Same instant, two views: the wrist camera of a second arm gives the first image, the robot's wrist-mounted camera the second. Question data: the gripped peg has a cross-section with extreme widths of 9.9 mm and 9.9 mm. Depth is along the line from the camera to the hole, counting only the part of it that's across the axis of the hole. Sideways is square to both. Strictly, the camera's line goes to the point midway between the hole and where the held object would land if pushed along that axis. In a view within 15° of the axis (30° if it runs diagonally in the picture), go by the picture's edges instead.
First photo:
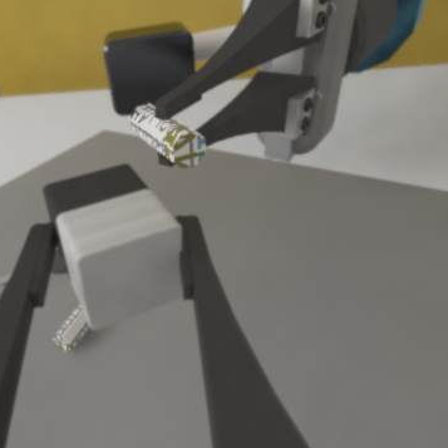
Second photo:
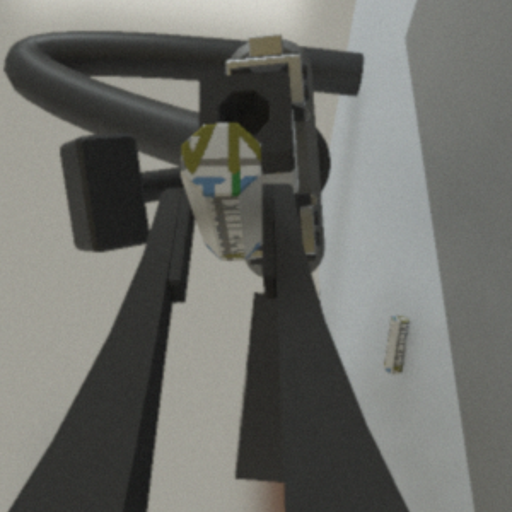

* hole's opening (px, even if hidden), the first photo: (93, 210)
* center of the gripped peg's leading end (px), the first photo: (189, 150)
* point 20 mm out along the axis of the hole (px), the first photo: (68, 169)
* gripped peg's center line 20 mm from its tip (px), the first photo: (158, 129)
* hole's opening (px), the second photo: (244, 112)
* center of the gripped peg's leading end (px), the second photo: (233, 233)
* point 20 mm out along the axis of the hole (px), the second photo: (227, 56)
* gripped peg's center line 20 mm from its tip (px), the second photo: (226, 189)
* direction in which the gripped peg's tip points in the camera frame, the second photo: [-0.03, 0.33, 0.94]
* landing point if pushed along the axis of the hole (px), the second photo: (244, 253)
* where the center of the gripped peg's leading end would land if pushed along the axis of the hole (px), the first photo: (214, 172)
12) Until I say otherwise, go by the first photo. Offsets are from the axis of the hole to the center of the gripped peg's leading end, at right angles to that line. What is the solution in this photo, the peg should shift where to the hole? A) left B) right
A
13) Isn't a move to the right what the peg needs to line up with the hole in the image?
No
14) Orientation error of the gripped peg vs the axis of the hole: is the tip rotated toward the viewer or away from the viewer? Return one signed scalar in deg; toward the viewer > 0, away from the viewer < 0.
6
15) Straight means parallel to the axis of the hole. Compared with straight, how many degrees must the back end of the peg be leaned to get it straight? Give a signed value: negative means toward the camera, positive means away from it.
-6°
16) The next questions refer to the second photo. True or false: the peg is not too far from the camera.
True
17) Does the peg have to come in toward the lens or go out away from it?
out
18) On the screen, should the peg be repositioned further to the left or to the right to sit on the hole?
It should be repositioned further to the right.
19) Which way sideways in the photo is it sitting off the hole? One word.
left
